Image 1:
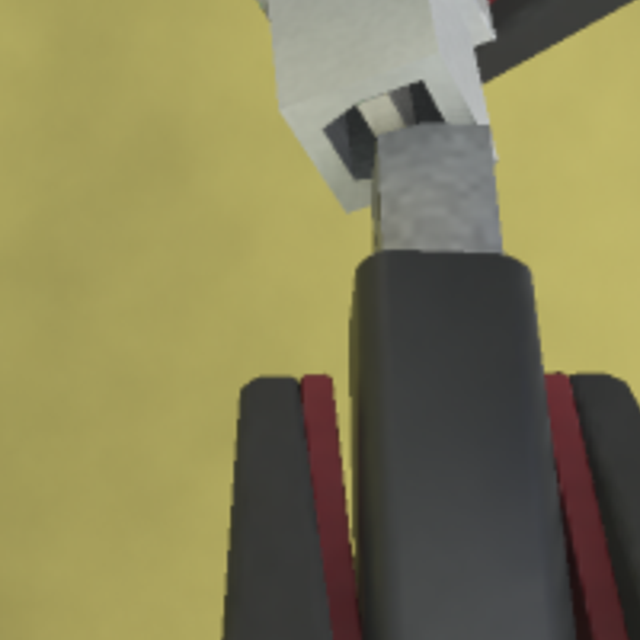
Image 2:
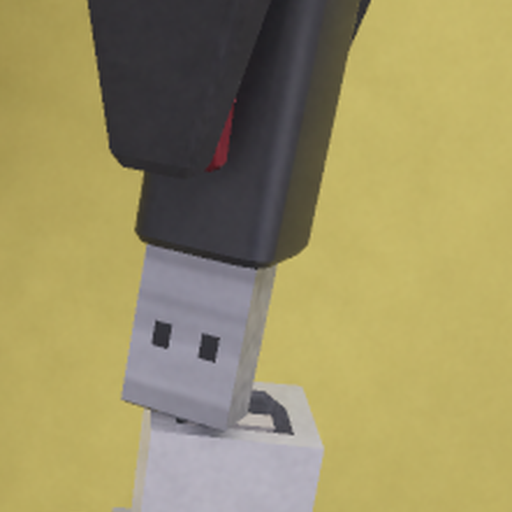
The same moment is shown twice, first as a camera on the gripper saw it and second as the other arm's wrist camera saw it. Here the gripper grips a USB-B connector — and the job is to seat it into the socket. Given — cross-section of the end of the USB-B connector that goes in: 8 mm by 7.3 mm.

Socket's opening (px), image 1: x=390, y=137
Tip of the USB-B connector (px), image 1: x=427, y=162
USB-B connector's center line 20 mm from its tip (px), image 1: x=444, y=402
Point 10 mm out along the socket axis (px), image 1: x=408, y=251
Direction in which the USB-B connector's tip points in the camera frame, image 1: [0.07, -0.72, 0.69]
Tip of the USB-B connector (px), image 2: x=190, y=405
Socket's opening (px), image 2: x=230, y=407
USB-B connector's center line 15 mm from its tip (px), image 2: x=228, y=203
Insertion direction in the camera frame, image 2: [-0.06, 0.93, 0.37]
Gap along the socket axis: 0 mm
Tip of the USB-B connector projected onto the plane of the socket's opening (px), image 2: x=190, y=411
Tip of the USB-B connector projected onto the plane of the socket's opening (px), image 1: x=427, y=157

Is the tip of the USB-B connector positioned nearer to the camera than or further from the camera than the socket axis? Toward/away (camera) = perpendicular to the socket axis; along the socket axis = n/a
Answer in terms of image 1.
Further

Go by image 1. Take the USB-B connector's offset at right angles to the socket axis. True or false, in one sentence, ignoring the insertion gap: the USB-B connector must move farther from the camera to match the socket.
False, it must not move farther from the camera.

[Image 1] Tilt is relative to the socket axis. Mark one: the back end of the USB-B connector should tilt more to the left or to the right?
right

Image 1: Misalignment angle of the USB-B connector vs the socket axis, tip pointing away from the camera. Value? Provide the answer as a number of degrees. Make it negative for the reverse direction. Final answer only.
2

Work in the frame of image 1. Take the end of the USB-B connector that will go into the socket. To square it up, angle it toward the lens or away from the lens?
Toward the lens

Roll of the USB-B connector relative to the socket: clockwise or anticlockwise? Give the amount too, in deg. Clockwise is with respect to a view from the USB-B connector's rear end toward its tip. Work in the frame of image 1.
26° clockwise

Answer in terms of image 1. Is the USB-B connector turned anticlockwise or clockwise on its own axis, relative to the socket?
Clockwise

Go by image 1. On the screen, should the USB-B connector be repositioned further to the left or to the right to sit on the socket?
It should be repositioned further to the left.

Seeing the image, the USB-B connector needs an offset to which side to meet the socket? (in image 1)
The left

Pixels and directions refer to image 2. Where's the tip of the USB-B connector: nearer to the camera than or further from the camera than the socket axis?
Nearer

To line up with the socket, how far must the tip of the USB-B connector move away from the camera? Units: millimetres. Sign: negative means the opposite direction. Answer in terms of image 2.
2

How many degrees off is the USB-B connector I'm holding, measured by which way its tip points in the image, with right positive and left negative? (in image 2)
-2°
